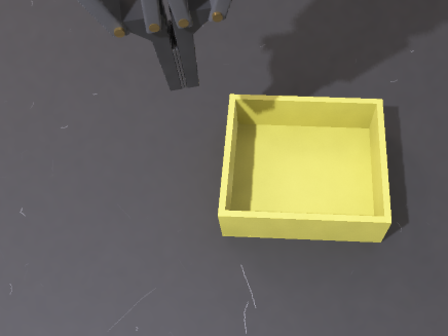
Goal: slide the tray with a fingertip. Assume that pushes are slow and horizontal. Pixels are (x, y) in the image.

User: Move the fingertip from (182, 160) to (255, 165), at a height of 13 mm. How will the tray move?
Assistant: It slides along with almost no turn.
